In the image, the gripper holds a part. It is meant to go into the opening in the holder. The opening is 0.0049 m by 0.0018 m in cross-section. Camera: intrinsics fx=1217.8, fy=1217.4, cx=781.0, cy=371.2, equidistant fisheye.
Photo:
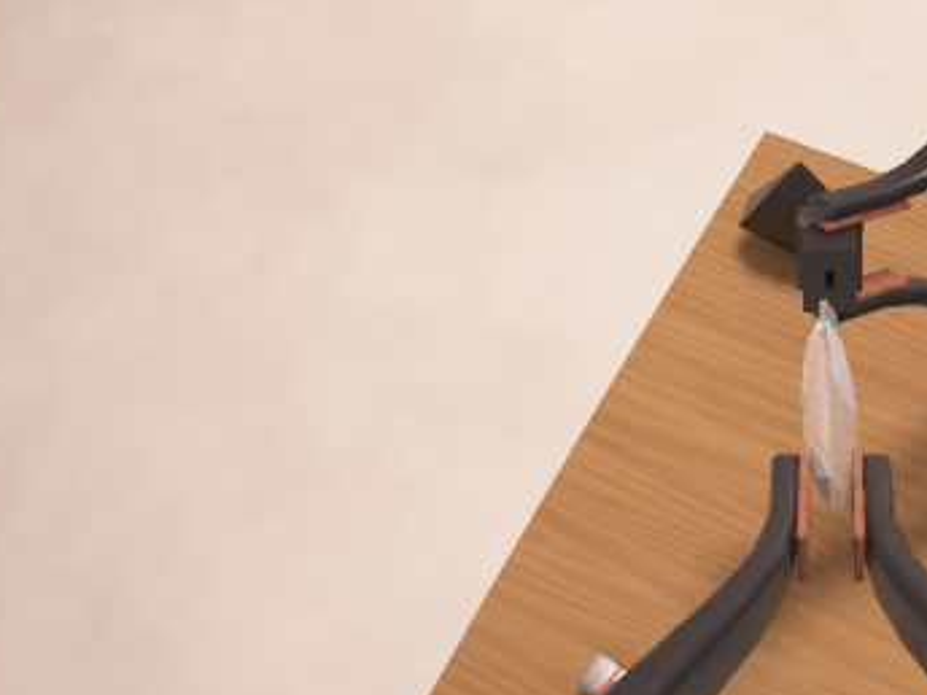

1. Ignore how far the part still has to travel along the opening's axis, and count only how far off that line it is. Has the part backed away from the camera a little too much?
No

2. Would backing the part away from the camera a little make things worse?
No

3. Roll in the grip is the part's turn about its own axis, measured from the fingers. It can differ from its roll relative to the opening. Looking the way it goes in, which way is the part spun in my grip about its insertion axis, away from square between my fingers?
Counterclockwise

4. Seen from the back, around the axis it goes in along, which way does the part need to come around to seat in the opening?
Clockwise
